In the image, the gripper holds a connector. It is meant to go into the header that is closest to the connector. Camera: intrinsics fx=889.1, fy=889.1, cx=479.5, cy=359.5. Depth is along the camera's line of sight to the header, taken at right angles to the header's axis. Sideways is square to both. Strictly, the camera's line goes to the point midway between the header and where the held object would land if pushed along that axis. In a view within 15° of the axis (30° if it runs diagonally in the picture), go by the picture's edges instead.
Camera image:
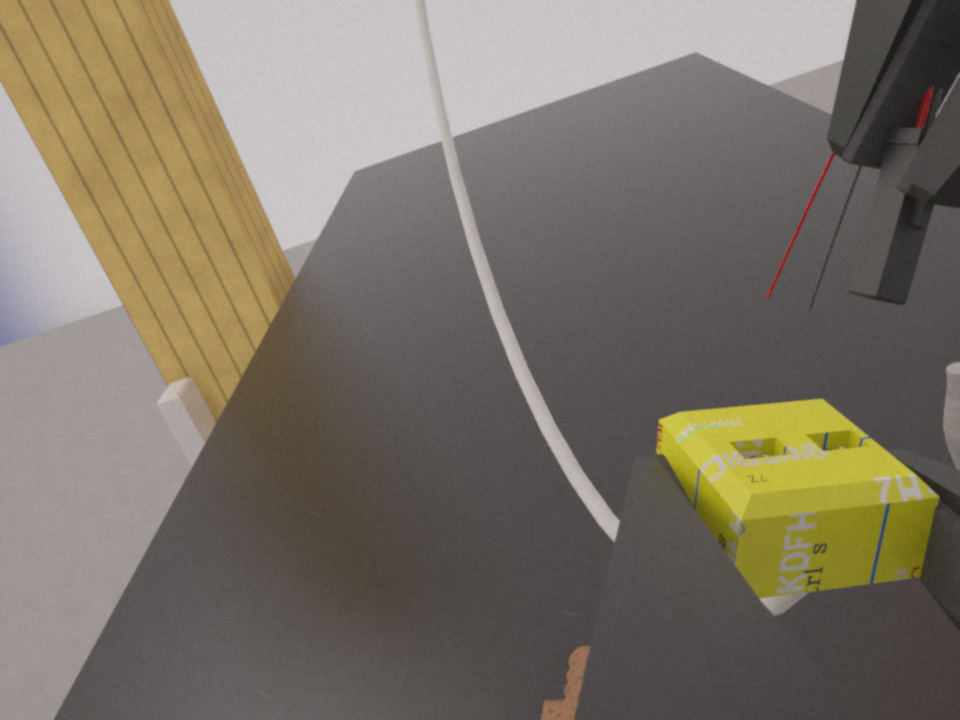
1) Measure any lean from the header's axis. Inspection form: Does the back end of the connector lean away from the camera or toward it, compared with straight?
The back end leans 20° away from the camera.
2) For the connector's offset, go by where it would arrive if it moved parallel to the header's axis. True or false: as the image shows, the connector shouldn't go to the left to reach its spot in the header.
False
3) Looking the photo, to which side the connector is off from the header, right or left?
Right
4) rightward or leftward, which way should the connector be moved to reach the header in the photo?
leftward
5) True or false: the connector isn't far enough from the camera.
True
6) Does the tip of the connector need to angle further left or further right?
Further right
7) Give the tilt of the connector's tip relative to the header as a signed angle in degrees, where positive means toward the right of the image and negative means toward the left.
-5°
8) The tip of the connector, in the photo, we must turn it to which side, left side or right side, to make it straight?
right
